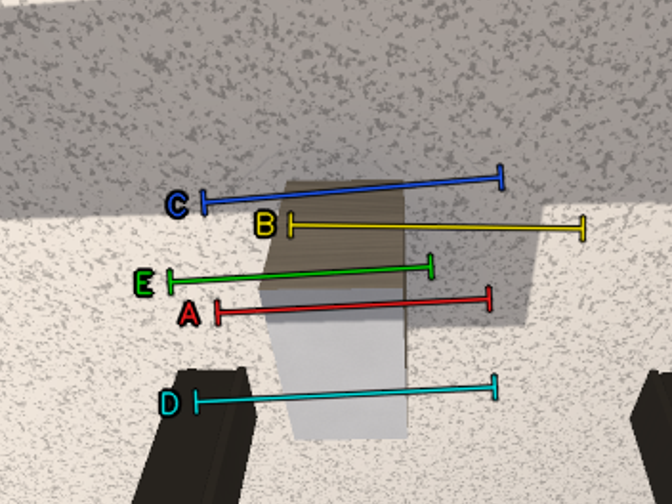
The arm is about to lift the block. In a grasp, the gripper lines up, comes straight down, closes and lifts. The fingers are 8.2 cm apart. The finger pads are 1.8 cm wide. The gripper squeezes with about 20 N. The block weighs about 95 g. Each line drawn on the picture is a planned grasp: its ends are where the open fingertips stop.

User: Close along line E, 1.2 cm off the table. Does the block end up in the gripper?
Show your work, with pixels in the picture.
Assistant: Open fingertips: (170, 282) and (430, 266)
Way in: clear.
The fingers overlap it by 3.2 cm from their tips.
Width at the pads: 3.5 cm
Once gripped, the pads press on it head-on.
Weight: about 95 g
Center of mass: (348, 312), 0.8 cm horizontally from the middle of where it's gripped
The pads can hold that.
Answer: Yes
